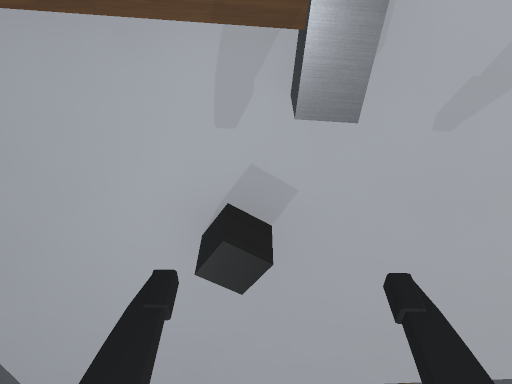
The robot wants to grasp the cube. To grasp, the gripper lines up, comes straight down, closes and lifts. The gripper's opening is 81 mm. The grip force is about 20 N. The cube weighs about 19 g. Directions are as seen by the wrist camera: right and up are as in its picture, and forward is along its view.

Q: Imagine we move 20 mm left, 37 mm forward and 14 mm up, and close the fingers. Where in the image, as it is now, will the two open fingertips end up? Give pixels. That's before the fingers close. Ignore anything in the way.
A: (154, 231) and (317, 233)

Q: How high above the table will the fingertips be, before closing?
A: 12 mm

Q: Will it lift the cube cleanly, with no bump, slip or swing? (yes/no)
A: no

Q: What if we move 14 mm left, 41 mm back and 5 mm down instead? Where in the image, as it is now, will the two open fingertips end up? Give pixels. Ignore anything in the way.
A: (97, 330) and (388, 334)

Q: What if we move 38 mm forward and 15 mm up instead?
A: (194, 228) and (357, 231)

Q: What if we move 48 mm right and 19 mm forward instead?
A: (294, 266) and (475, 269)

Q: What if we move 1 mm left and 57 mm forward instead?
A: (198, 252) and (344, 254)

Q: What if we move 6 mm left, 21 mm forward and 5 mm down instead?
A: (174, 277) and (354, 279)

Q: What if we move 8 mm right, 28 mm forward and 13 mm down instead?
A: (207, 289) and (379, 292)
